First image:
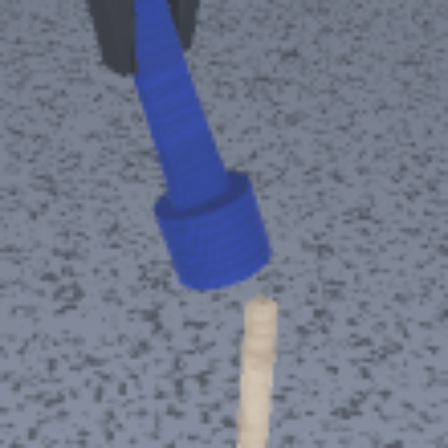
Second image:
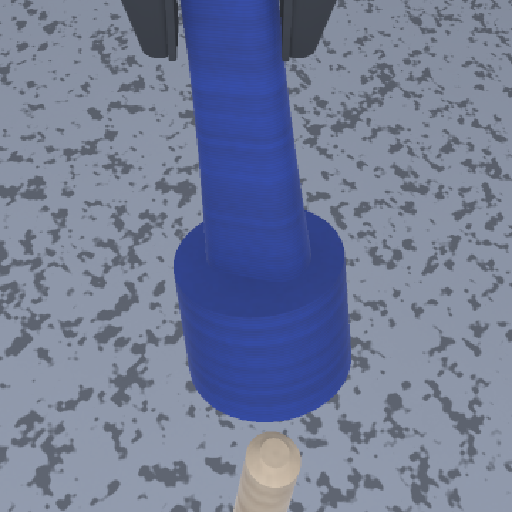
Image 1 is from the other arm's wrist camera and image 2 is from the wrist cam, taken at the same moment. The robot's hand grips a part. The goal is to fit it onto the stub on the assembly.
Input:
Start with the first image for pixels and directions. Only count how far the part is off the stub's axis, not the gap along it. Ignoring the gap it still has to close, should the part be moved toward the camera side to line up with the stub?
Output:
Yes

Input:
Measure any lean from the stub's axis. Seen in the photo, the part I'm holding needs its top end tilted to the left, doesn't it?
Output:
No

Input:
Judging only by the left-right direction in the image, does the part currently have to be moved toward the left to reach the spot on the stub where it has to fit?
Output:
No

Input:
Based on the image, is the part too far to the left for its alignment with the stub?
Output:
Yes

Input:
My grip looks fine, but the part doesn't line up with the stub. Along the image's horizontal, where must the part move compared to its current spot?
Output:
To the right of it.

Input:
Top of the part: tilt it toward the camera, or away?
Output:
Toward
